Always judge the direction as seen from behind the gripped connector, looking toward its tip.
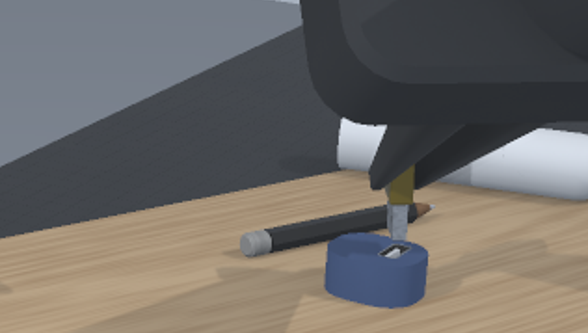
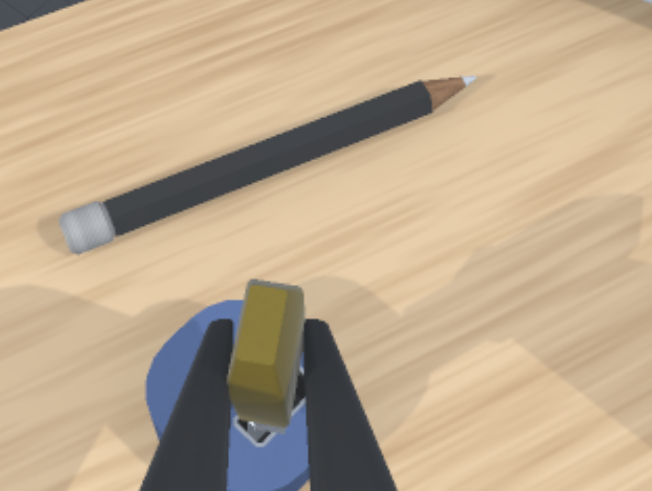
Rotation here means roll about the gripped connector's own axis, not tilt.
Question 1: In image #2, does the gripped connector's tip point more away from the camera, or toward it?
away
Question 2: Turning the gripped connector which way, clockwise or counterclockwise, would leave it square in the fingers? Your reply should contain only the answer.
counterclockwise
